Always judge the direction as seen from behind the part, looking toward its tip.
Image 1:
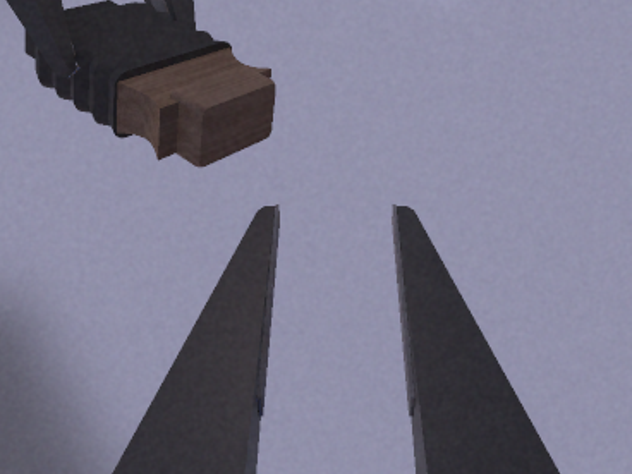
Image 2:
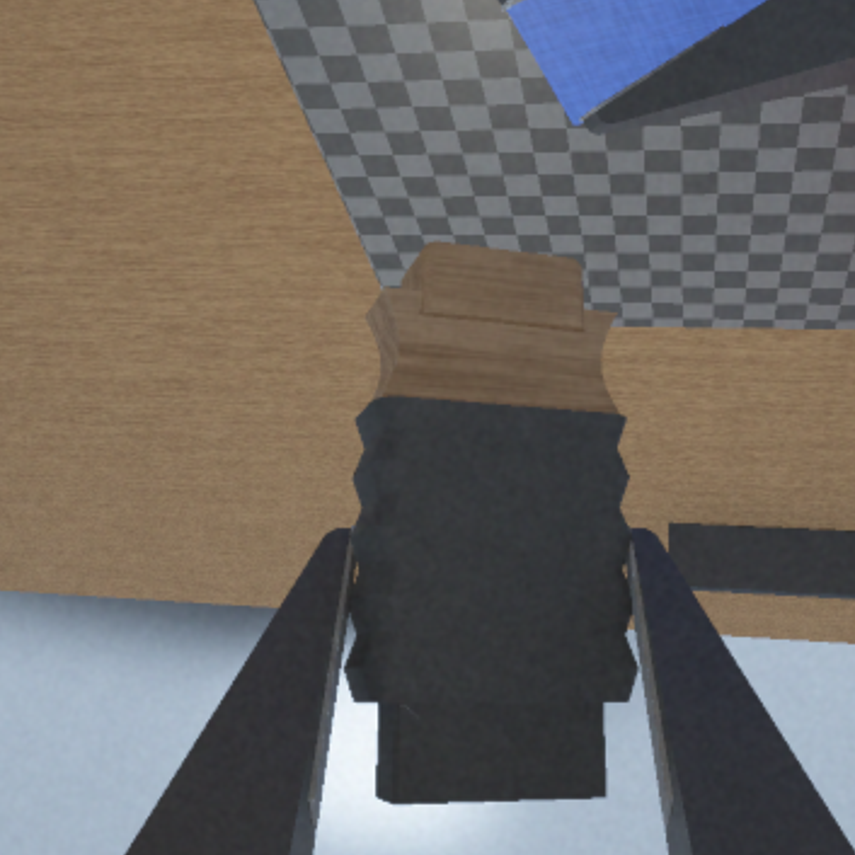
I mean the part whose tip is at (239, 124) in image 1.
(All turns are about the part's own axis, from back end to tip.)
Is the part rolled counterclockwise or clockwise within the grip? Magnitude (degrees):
Clockwise, 18.2°
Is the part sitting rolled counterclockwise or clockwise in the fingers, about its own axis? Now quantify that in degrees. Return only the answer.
Clockwise, 18.2°
